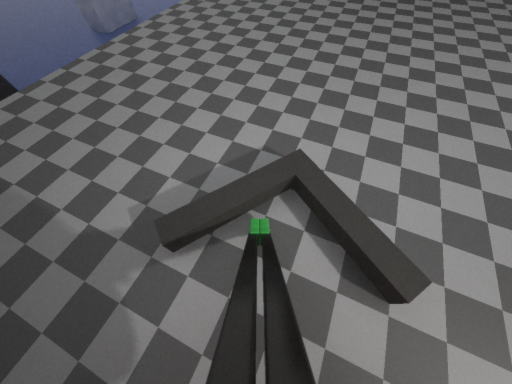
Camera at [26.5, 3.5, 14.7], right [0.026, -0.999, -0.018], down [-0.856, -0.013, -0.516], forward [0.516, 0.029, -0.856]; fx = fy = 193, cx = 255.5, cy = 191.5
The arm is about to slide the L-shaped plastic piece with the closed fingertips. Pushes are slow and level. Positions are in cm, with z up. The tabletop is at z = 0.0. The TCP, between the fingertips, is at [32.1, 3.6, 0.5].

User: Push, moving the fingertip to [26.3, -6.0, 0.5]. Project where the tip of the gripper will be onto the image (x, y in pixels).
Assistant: [417, 318]

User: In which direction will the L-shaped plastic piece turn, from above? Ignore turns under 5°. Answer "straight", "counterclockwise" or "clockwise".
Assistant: straight
